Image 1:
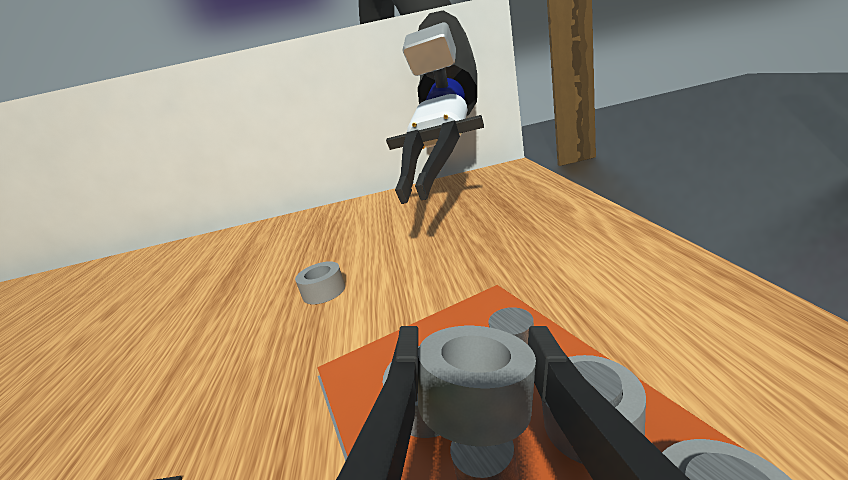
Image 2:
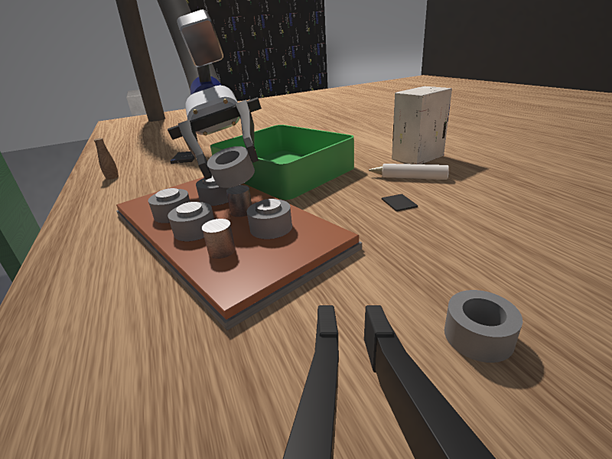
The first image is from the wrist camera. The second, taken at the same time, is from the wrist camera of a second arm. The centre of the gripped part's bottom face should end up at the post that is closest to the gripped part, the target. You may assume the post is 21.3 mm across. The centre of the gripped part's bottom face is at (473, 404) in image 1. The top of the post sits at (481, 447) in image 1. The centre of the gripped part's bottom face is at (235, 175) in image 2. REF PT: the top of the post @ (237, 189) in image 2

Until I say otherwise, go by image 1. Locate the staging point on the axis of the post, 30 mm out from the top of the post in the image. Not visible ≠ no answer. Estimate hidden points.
(467, 379)
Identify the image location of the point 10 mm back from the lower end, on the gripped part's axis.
(474, 378)
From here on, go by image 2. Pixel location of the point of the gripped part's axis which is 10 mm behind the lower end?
(231, 166)
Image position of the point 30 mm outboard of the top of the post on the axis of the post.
(231, 158)
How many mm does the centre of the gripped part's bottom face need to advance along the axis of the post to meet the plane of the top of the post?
15.1 mm
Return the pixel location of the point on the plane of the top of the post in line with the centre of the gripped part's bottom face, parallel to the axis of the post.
(238, 191)
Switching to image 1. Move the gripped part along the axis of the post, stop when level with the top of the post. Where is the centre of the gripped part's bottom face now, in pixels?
(480, 436)
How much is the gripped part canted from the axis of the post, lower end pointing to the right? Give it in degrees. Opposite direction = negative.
-12
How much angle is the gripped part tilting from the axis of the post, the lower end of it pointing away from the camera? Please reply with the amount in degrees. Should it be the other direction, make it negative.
-9
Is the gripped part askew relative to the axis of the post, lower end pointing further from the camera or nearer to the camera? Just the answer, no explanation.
Nearer
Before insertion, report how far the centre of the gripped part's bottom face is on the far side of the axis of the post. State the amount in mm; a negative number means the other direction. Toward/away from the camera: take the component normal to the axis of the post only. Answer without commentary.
4.1
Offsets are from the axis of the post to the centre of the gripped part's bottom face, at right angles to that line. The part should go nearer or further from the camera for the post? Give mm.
Nearer, 4.1 mm.
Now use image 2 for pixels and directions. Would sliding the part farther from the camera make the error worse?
No
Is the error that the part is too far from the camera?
No
